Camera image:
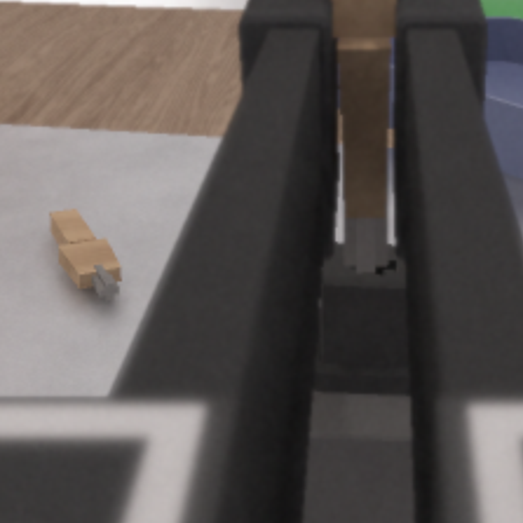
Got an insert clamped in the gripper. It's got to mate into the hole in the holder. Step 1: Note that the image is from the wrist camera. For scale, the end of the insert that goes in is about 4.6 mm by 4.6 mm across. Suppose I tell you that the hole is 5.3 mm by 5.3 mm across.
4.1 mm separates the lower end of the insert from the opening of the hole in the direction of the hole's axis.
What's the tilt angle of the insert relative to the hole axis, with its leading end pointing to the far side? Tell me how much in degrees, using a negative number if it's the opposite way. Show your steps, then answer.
If it were straight, the insert would be seen about 65° from end-on
It's seen about 56° from end-on
Its top leans 65 - 56 = 9° to the near side, so its leading end points to the far side
Answer: 9
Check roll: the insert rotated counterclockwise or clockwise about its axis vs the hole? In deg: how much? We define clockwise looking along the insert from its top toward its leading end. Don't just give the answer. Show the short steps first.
Across its leading end, its midline runs from (344, 261) to (388, 260)
Matched to the hole, that would run from (344, 260) to (388, 260)
So it's rolled about 1° counterclockwise
Answer: 1 deg counterclockwise
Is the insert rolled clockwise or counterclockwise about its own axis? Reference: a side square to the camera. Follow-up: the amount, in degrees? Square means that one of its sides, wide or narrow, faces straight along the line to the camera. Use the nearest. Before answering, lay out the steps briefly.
Across its leading end, its midline runs from (344, 261) to (388, 260)
Square to the camera, that would run from (344, 261) to (388, 260)
So it's rolled about 0°
Answer: 0 deg
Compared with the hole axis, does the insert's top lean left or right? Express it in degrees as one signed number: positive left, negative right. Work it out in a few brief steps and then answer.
Leading end at (366, 260)
20 mm back along its center line: (365, 88)
If it were straight, that would be at (375, 78)
The difference has a component of 9.2 px left
At about 10.02 px/mm, that's 9.2 / 10.02 = 0.9 mm
Its top leans asin(0.9 / 20) = 3° that way, so its leading end points right
Answer: 3
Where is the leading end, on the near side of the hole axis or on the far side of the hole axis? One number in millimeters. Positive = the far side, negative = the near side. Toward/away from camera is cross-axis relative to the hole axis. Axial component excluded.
-7.9
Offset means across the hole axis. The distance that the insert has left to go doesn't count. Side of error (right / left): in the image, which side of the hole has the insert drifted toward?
Left
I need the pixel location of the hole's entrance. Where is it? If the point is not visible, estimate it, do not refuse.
(373, 264)
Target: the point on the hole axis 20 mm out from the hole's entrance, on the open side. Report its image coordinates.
(382, 96)
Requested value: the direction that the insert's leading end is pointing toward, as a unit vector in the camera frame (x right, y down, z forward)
[0.00, 0.92, 0.38]
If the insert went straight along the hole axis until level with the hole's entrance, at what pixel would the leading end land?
(364, 296)
